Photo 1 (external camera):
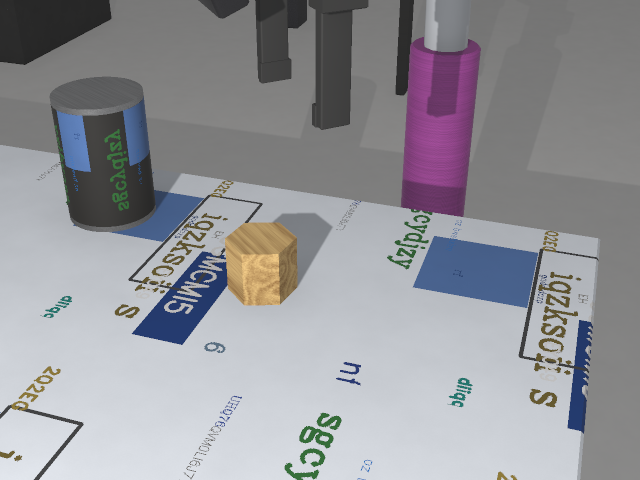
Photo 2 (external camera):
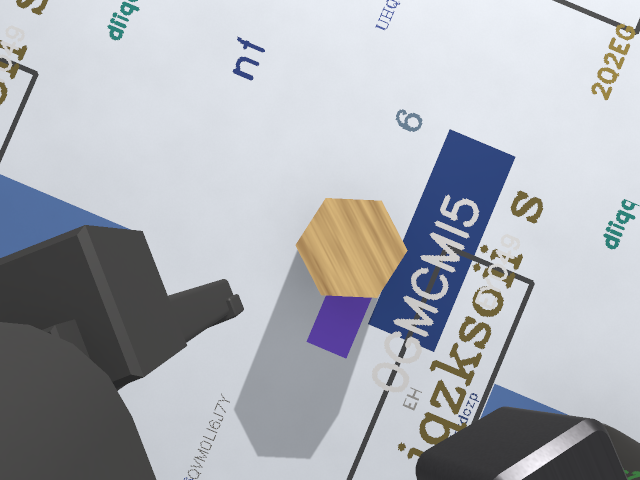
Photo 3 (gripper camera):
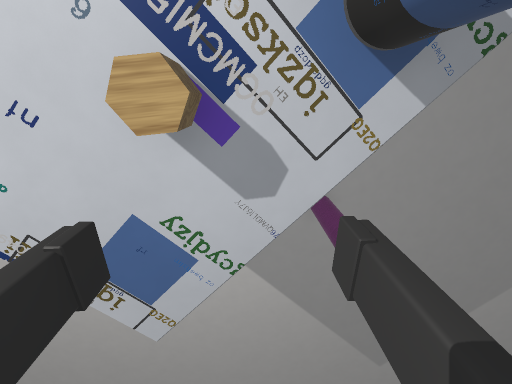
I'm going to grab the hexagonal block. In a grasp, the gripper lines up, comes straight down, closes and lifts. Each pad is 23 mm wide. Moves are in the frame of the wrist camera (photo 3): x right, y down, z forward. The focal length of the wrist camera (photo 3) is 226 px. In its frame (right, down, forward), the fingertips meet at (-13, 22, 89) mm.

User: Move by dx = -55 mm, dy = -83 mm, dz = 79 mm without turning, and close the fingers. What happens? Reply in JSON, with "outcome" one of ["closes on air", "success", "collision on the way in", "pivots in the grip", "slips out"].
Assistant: {"outcome": "success"}

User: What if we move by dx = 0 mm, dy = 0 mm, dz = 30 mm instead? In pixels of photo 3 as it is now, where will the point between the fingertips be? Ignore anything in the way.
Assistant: (230, 233)

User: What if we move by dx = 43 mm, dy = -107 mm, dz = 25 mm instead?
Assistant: (315, 23)

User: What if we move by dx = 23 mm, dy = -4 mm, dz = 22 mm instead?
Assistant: (276, 229)

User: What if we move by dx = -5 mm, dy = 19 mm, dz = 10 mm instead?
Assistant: (214, 285)
